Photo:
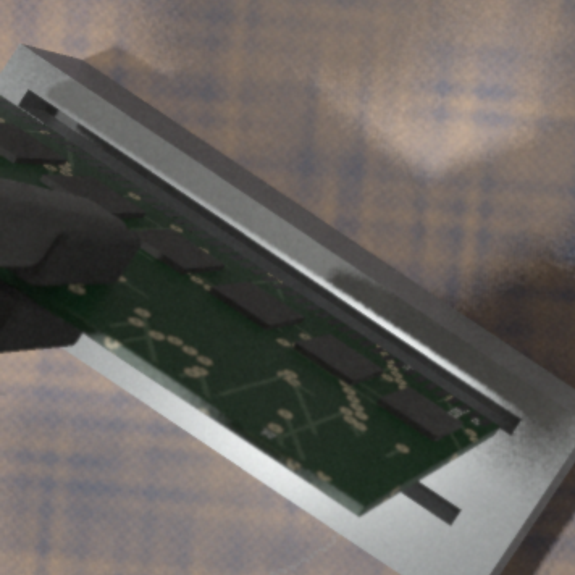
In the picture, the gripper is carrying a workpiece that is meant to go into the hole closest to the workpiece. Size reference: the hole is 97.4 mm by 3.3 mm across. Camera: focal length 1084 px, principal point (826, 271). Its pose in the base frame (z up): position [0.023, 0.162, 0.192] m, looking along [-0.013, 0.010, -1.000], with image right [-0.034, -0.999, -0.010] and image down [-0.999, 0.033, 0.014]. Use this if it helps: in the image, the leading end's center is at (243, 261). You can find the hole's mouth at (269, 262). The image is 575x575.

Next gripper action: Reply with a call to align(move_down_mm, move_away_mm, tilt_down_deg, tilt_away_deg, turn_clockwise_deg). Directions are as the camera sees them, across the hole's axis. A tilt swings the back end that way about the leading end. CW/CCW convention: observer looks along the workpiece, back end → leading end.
align(0.2, 0.1, -3, -2, 0)

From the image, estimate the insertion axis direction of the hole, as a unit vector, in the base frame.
[0.00, 0.00, -1.00]

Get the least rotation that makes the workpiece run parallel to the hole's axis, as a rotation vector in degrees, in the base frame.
[2, 3, 0]
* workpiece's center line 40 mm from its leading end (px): (50, 278)
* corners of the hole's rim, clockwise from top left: (33, 92), (517, 416), (506, 433), (22, 108)
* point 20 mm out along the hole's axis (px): (197, 263)
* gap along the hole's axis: 8.0 mm
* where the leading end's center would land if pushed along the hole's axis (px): (270, 261)
